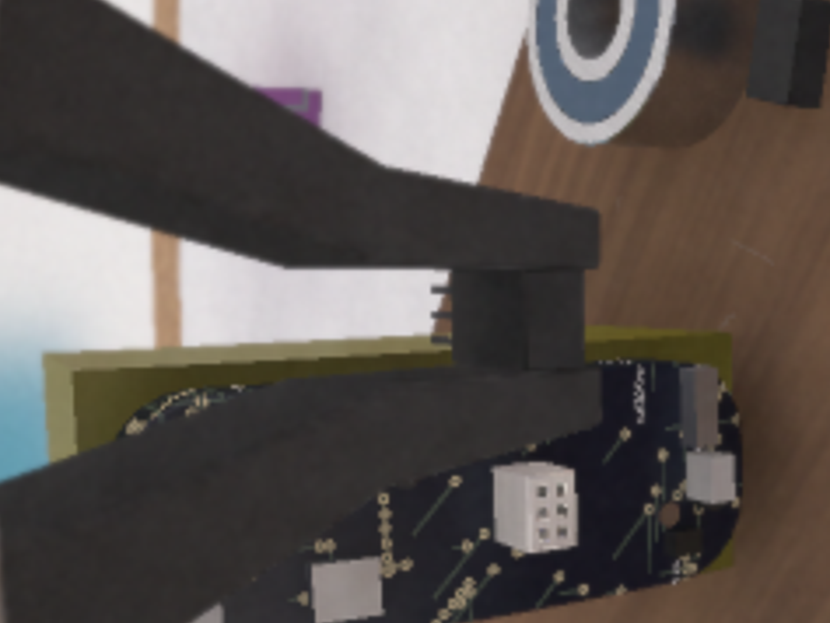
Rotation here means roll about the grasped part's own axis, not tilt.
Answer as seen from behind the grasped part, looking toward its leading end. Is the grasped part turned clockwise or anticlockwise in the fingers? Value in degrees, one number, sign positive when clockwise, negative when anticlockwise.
0

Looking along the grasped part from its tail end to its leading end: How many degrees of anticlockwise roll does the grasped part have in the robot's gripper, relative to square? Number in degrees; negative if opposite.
0

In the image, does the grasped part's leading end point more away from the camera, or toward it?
Away
